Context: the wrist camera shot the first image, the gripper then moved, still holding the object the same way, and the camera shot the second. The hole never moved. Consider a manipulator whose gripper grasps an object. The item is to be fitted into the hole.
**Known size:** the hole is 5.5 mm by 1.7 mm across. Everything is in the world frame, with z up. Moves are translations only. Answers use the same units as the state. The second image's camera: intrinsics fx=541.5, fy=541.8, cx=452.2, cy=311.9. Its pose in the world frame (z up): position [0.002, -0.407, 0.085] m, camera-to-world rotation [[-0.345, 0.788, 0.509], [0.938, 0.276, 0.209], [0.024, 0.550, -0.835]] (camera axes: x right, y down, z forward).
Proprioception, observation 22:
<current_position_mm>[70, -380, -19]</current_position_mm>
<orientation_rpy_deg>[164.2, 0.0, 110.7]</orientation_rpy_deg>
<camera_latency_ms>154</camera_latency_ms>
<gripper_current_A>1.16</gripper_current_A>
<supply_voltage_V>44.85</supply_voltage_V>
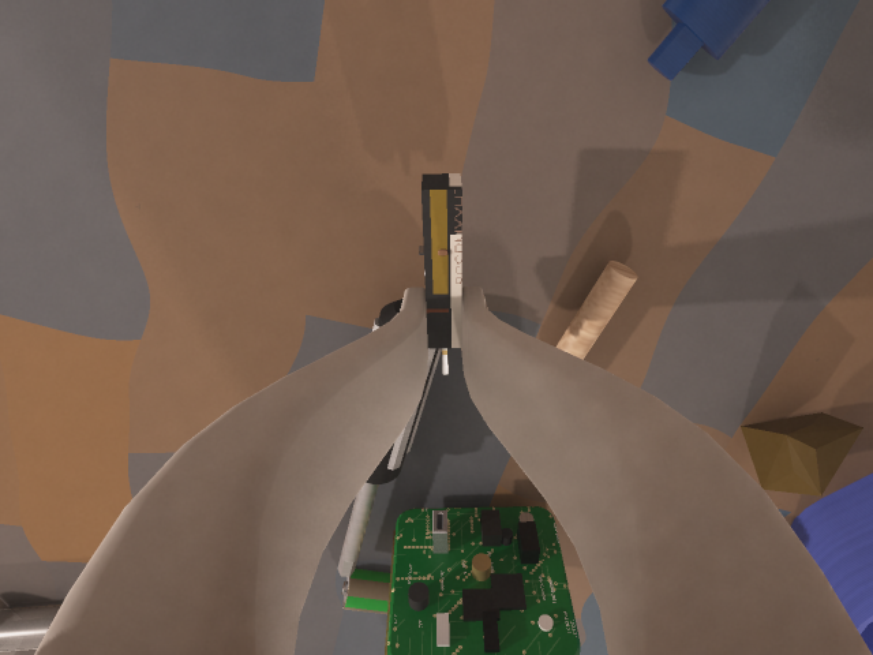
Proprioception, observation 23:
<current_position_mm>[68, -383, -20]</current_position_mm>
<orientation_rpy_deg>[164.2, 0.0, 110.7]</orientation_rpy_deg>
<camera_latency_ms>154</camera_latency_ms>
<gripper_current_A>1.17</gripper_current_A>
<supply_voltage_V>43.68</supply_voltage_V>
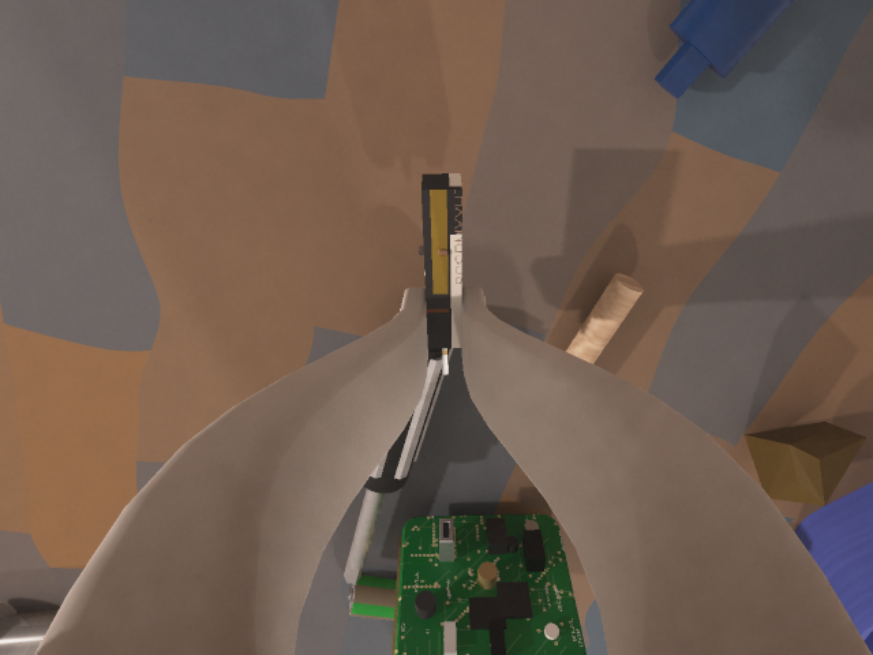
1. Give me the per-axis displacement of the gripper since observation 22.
[-2, -3, -1]

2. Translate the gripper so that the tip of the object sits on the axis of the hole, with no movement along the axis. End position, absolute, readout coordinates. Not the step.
[68, -383, -24]
